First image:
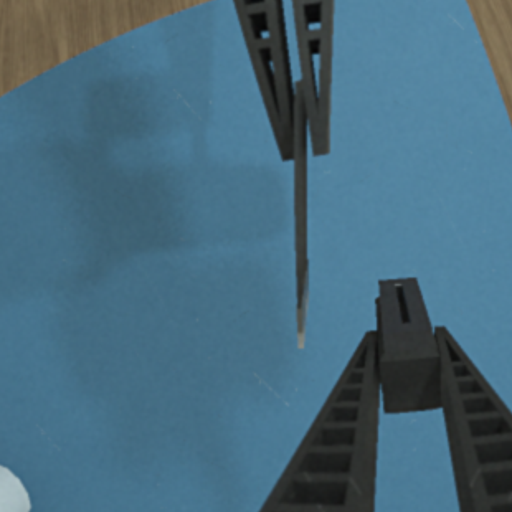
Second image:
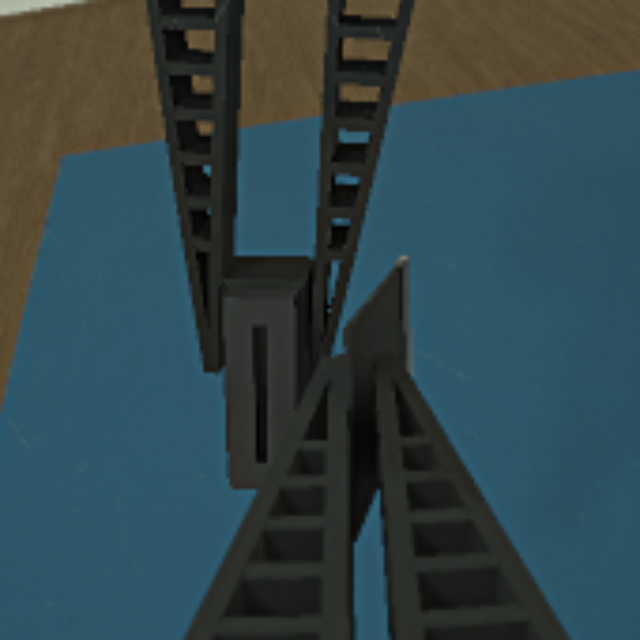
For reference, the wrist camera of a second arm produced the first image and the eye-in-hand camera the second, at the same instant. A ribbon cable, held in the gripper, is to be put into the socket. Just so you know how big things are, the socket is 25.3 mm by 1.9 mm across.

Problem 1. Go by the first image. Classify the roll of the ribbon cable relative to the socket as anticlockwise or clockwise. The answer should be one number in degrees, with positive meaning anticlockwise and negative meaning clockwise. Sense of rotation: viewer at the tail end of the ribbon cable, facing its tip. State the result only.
3

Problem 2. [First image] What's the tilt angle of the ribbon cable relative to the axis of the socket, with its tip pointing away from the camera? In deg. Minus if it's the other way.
7

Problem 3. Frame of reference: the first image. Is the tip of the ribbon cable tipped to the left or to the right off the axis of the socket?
left

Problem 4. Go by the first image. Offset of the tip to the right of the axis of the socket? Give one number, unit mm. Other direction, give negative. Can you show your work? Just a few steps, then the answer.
Tip at (304, 318), socket at (402, 301)
Gap along the axis ≈ 3.7 mm
Pushed straight in, it lands at (306, 332)
Its miss has a component of 98.4 px to the left
Scale that way ≈ 3.93 px/mm
Offset = 98.4 / 3.93 = 25.0 mm
=> -25.0

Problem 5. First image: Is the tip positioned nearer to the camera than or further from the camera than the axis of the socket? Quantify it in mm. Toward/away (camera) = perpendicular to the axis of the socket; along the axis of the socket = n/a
nearer, 12.3 mm

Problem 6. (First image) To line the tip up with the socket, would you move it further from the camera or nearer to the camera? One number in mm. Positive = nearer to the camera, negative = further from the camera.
-12.3

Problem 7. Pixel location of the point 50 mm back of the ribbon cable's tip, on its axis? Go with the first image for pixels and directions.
(302, 102)

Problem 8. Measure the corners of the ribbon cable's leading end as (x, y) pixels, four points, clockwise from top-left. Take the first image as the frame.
(304, 293), (309, 293), (303, 348), (298, 348)

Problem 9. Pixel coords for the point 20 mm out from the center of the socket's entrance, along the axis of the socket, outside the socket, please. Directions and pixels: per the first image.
(397, 229)

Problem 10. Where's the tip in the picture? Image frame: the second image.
(407, 331)

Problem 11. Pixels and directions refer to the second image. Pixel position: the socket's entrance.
(260, 398)

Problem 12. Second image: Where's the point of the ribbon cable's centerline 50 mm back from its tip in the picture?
(356, 425)

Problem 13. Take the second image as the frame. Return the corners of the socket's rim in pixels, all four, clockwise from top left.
(253, 327), (265, 327), (267, 465), (256, 464)

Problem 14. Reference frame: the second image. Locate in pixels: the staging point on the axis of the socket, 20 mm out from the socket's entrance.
(242, 447)

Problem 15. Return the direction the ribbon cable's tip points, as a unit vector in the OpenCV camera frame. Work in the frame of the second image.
[0.20, -0.06, 0.98]

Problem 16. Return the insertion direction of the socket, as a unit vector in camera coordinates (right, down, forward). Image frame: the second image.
[0.08, -0.17, 0.98]

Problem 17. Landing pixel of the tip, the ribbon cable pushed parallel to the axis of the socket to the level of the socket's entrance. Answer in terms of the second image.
(407, 324)

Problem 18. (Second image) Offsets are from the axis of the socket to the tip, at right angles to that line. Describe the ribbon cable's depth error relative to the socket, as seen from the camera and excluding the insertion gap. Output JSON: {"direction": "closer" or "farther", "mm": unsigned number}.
{"direction": "closer", "mm": 17.8}

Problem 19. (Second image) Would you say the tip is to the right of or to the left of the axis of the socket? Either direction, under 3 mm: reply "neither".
right

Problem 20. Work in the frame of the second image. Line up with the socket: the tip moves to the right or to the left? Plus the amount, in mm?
left, 21.5 mm
